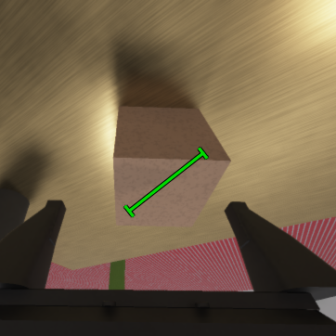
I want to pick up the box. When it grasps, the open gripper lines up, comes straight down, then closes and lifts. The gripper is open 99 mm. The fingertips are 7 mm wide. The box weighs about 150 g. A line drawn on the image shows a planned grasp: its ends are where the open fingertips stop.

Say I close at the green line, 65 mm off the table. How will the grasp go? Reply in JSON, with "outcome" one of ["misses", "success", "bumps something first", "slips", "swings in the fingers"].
{"outcome": "bumps something first"}
